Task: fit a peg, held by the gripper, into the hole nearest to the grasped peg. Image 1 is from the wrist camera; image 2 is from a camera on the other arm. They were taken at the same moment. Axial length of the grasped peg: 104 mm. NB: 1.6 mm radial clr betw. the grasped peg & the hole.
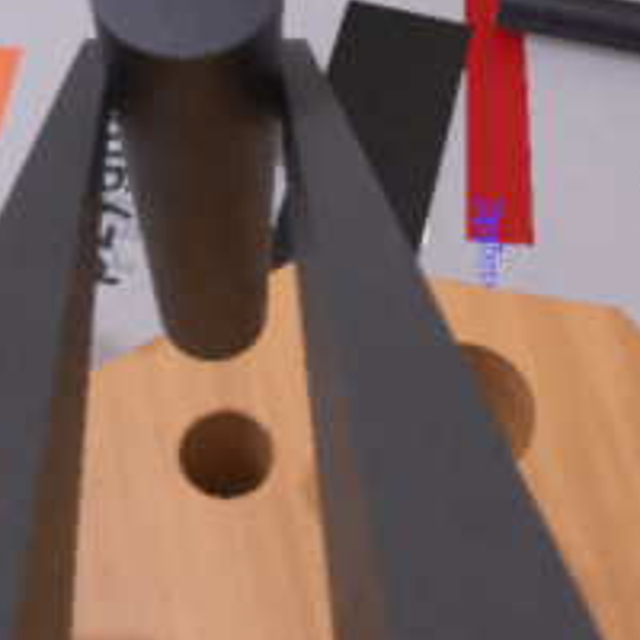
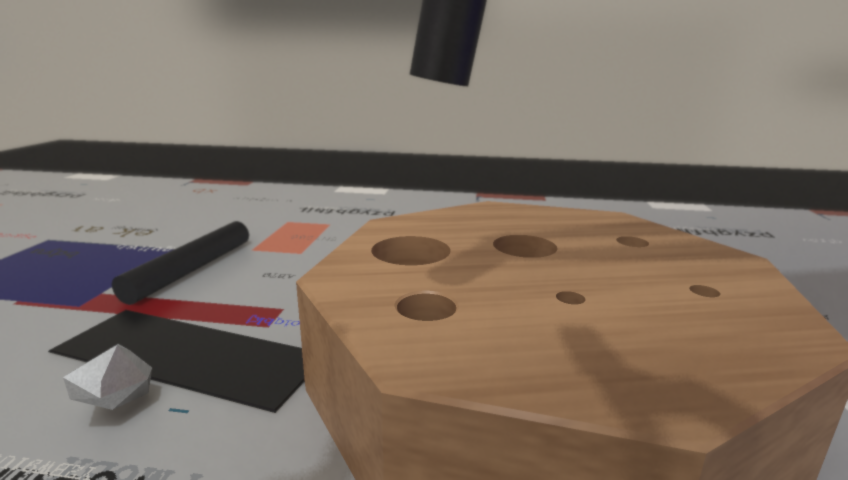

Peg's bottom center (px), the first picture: (213, 310)
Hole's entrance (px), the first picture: (226, 453)
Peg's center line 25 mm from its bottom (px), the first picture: (209, 261)
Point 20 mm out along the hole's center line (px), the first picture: (224, 420)
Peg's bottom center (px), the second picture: (438, 80)
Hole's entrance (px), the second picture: (426, 304)
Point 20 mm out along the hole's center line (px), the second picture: (427, 252)
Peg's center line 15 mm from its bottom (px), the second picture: (449, 26)
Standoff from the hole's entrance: 75.9 mm
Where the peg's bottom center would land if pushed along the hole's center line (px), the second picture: (434, 306)
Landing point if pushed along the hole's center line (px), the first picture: (223, 464)

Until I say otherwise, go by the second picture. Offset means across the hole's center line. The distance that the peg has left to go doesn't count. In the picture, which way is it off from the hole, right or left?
right

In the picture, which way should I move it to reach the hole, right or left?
left

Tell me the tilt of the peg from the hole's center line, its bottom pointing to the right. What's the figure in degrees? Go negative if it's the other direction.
-10
